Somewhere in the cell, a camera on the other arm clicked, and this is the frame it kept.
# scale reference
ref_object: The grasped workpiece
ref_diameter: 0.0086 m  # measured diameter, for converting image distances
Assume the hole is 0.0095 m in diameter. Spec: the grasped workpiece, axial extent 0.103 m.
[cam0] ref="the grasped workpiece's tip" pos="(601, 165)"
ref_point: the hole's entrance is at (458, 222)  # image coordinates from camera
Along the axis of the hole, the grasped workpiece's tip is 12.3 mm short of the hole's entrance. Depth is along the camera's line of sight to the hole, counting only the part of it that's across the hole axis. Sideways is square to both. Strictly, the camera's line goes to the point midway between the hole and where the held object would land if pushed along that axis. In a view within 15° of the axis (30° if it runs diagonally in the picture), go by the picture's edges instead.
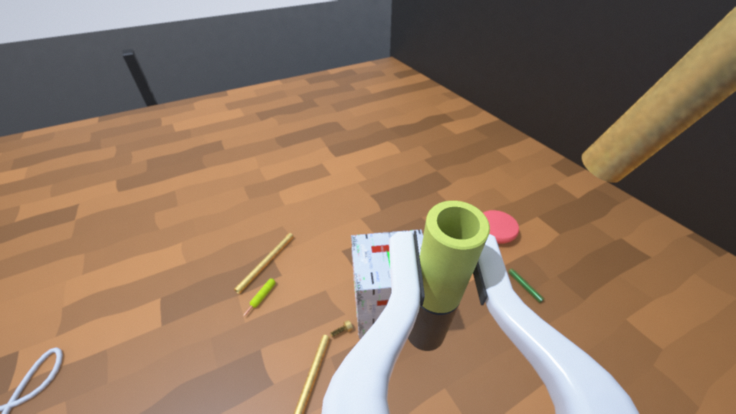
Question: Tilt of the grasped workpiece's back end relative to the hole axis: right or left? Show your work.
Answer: Leading end at (601, 165)
20 mm back along its center line: (698, 82)
If it were straight, that would be at (665, 71)
The difference has a component of 36.6 px right
At about 7.67 px/mm, that's 36.6 / 7.67 = 4.8 mm
Its back end leans asin(4.8 / 20) = 14° that way, so its leading end points left
Final answer: right

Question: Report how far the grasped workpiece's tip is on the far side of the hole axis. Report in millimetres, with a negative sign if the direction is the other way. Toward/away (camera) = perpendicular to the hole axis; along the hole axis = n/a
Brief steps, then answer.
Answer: Leading end at (601, 165), hole at (458, 222)
Gap along the axis ≈ 12.3 mm
Pushed straight in, it lands at (574, 206)
Its miss has a component of 60.1 px away from the camera
Scale that way ≈ 3.12 px/mm
Offset = 60.1 / 3.12 = 19.3 mm
Final answer: 19.3

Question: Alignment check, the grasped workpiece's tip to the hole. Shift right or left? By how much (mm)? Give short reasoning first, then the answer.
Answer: Leading end at (601, 165), hole at (458, 222)
Gap along the axis ≈ 12.3 mm
Pushed straight in, it lands at (574, 206)
Its miss has a component of 97.4 px right
Scale that way ≈ 4.77 px/mm
Offset = 97.4 / 4.77 = 20.4 mm
Final answer: left, 20.4 mm

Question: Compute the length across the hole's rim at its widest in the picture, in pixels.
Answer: 44 px

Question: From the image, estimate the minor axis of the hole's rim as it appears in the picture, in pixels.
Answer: 32 px

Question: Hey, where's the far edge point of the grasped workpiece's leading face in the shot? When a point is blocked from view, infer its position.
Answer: (605, 154)

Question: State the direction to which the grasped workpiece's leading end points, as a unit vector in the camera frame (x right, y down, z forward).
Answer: [-0.19, 0.55, 0.81]

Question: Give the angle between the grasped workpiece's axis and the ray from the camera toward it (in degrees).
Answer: 60 deg

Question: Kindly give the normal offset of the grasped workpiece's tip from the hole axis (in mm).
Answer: 28.1 mm
